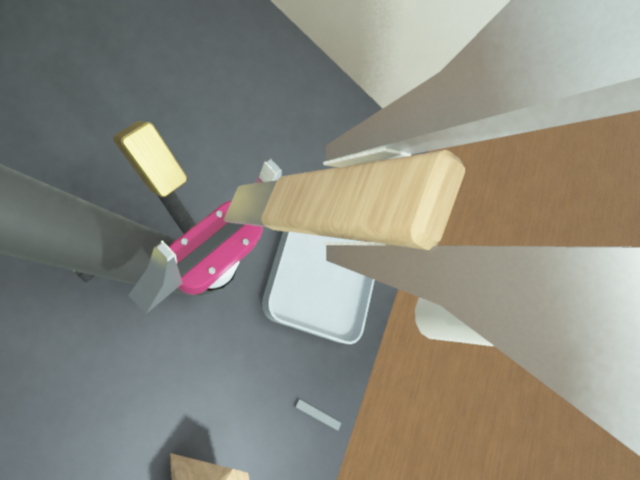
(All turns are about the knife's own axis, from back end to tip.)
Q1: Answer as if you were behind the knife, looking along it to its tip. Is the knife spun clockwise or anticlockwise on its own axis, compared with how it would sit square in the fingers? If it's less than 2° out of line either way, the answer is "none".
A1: Clockwise
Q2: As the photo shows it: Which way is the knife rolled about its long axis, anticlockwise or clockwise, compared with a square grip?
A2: Clockwise
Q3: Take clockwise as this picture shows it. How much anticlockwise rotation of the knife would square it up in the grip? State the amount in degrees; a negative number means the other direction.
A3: 22.4
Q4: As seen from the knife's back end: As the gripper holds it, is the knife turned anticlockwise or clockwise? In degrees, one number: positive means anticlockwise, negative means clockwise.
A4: -22.4
